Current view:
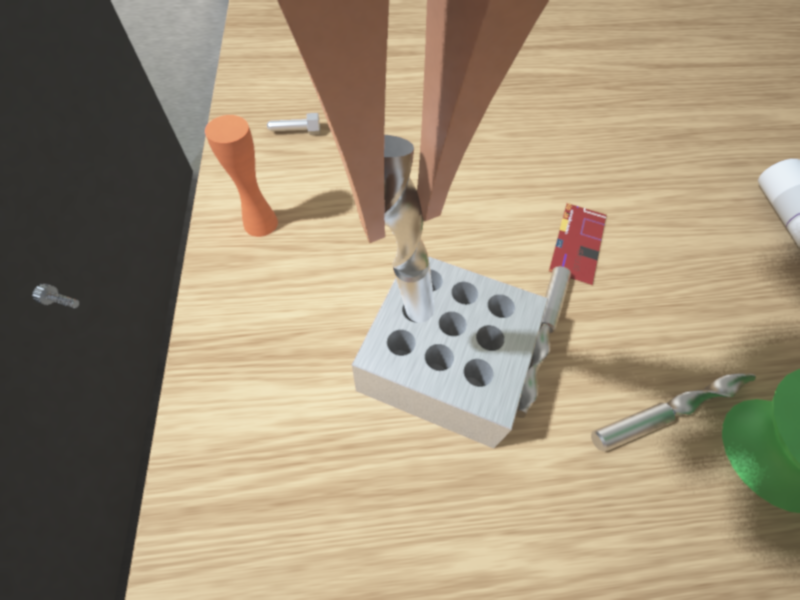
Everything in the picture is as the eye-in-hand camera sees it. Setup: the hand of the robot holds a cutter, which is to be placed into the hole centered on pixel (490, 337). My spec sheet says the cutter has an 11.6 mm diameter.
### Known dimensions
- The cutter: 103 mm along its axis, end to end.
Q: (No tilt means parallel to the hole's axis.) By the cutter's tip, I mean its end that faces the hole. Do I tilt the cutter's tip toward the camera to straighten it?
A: Yes.
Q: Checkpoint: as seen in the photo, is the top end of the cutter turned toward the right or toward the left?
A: left
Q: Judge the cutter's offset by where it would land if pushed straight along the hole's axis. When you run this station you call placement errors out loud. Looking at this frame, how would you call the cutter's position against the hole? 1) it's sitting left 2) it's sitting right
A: 1
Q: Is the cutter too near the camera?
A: Yes
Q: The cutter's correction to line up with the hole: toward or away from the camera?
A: Away
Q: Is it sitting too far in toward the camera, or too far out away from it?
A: Too far in toward the camera
